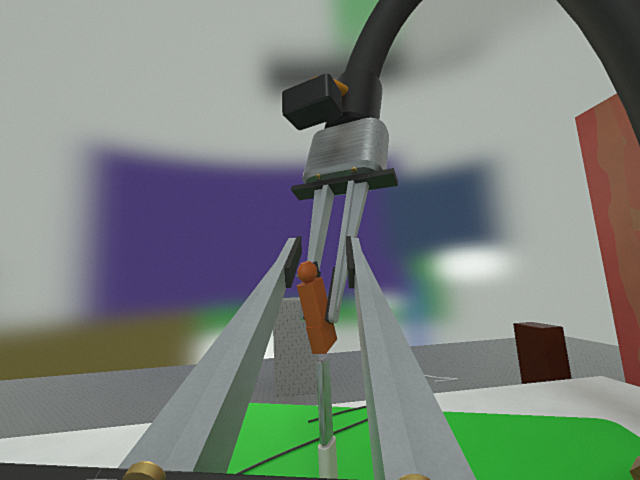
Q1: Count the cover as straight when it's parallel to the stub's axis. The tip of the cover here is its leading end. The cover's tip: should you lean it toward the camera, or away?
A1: toward
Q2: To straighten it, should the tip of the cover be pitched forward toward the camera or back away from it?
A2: The tip should be pitched forward toward the camera.
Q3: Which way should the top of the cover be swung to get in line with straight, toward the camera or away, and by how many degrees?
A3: Away from the camera, 13°
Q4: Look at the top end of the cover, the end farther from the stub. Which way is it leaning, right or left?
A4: Left
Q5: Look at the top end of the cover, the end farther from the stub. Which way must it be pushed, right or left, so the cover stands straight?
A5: Right
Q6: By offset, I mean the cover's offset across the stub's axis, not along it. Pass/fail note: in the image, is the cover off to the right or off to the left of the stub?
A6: Off to the right
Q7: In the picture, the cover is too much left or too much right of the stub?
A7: Too much right
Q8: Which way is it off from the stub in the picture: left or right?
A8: Right
